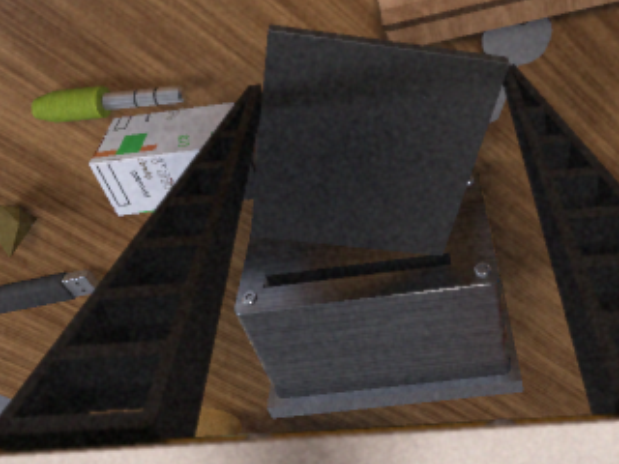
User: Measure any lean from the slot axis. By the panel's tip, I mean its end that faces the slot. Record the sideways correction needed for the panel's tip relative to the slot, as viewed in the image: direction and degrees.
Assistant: Right, 19°
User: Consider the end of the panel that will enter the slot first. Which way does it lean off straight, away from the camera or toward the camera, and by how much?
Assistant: Away from the camera, 7°
